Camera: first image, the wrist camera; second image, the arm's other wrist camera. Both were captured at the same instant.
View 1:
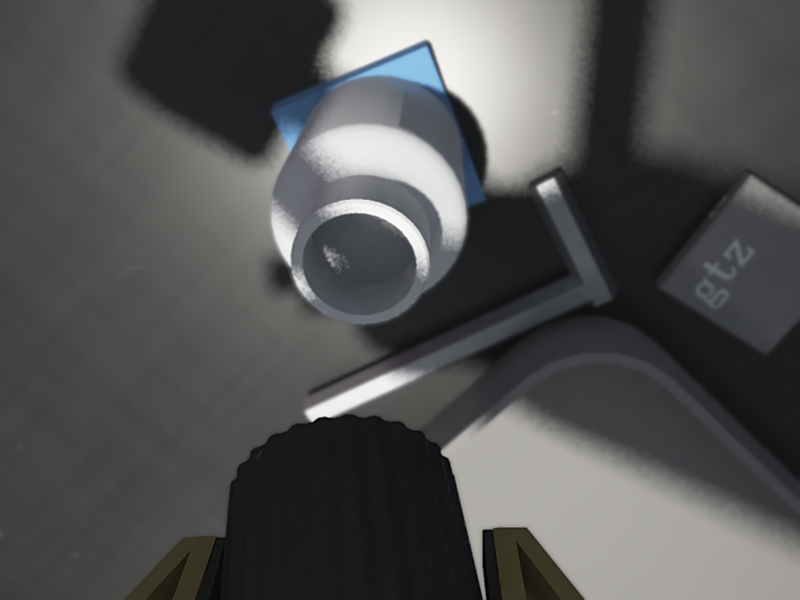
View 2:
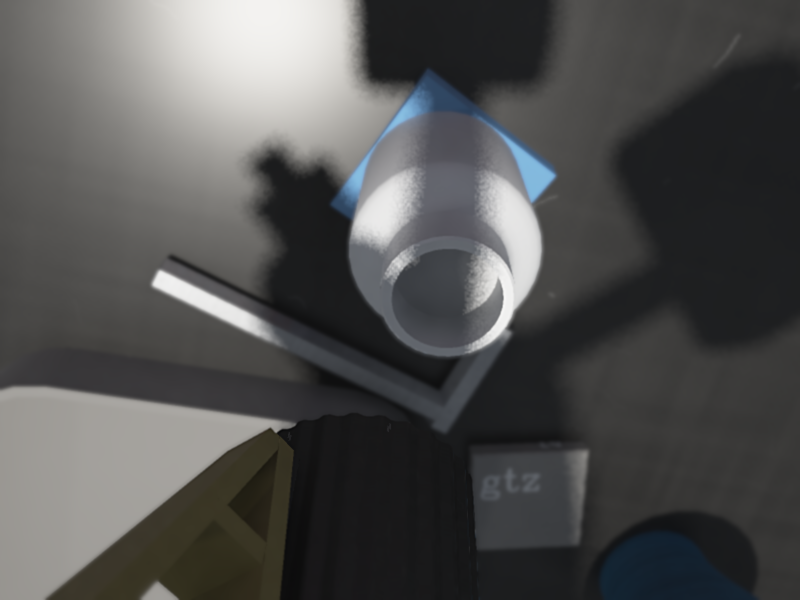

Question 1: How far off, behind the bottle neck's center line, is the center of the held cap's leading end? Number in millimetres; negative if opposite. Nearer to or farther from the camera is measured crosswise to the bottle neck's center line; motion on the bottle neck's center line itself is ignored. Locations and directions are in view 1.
14.7
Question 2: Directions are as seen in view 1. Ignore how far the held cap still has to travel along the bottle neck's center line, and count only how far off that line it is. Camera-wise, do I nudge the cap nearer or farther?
nearer
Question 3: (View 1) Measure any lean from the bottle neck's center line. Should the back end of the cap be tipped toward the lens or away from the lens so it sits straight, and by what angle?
Toward the lens, 4°
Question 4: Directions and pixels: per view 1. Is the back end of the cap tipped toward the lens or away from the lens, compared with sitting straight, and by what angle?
Away from the lens, 4°
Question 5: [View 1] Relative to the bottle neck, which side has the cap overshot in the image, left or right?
Right
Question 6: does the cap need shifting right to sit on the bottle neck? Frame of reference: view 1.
no
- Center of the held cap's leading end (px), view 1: (343, 497)
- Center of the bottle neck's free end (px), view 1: (359, 265)
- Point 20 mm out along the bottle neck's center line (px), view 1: (347, 327)
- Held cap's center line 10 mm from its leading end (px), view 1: (348, 560)
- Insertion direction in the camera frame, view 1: [0.04, -0.49, 0.87]
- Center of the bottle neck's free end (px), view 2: (447, 300)
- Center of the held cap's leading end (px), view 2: (359, 491)
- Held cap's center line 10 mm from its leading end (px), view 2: (353, 557)
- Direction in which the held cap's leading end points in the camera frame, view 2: [0.03, -0.62, 0.78]
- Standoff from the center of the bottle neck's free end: 39.0 mm
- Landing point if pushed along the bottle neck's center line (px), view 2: (376, 341)
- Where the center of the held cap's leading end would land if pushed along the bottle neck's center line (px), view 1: (367, 341)
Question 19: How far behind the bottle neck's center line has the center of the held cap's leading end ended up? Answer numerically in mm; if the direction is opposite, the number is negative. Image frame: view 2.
8.8
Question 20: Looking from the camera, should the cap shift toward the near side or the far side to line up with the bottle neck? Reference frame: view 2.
Near side
